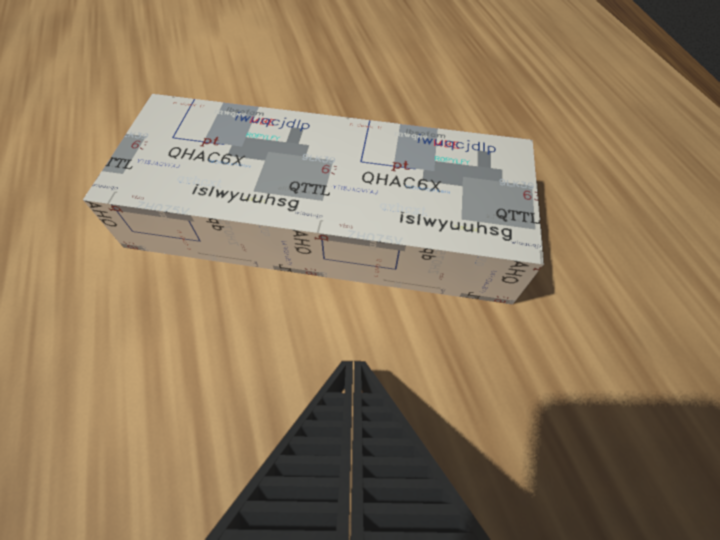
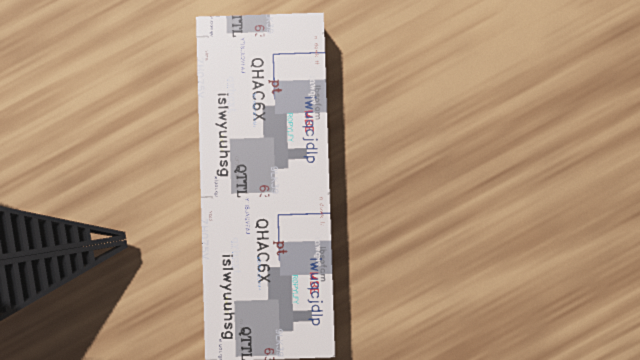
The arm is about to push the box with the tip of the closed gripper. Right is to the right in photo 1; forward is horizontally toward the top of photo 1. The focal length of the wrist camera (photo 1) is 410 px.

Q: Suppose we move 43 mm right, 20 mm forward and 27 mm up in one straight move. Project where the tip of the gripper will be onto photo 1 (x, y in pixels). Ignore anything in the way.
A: (514, 268)

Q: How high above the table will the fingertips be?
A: 40 mm

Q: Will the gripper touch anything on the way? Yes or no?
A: No

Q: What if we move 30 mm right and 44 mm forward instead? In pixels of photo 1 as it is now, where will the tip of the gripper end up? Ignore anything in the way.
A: (438, 250)
